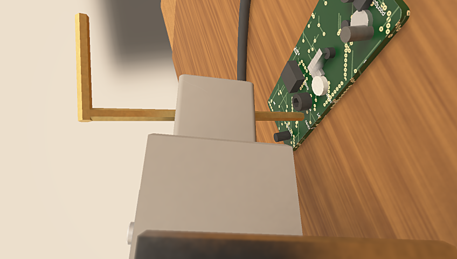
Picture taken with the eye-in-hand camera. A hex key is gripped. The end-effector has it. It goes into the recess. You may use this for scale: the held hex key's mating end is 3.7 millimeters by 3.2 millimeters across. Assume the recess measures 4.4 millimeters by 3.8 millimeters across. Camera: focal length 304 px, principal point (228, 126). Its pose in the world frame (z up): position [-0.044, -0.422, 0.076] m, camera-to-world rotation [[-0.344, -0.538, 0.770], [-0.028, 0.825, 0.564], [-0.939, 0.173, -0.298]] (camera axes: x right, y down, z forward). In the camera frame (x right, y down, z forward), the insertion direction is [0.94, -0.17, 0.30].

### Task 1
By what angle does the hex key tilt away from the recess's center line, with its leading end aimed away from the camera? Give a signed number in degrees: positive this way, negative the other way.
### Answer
+15
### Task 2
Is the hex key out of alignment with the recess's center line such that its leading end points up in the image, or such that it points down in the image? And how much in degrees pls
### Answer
down, 9 degrees
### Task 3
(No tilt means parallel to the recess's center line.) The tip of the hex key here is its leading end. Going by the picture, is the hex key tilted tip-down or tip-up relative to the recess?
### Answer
tip-down
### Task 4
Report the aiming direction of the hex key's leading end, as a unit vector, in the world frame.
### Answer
[0.12, 0.27, -0.96]
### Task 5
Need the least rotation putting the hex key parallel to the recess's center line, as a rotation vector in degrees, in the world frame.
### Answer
[-16, 7, 0]
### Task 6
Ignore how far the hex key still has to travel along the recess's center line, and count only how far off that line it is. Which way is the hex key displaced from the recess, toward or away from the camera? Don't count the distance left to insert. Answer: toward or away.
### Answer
toward
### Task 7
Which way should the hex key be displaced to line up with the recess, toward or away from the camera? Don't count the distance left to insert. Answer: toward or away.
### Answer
away
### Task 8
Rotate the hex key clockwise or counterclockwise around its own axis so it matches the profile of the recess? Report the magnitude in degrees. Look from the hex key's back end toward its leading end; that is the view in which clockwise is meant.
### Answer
Can't tell exactly from this view: probably between 3 degrees clockwise and 48 degrees counterclockwise. A closer look or another angle would help.
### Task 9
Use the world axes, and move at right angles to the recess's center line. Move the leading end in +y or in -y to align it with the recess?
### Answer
-y
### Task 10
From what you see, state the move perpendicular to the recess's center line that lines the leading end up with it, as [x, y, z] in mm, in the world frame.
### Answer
[6.4, -2.9, 0.0]
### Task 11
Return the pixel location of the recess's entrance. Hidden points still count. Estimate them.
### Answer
(296, 102)
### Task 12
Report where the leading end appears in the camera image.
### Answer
(301, 116)
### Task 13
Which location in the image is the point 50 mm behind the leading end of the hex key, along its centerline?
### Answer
(190, 115)
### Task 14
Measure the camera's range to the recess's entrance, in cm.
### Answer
13.2 cm
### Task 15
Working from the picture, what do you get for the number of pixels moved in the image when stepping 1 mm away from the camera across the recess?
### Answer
1.2
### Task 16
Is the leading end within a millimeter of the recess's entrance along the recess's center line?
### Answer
yes
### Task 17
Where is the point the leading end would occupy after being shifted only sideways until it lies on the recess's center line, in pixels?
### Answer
(294, 103)
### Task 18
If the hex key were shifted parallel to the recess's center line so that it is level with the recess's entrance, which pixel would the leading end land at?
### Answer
(303, 116)
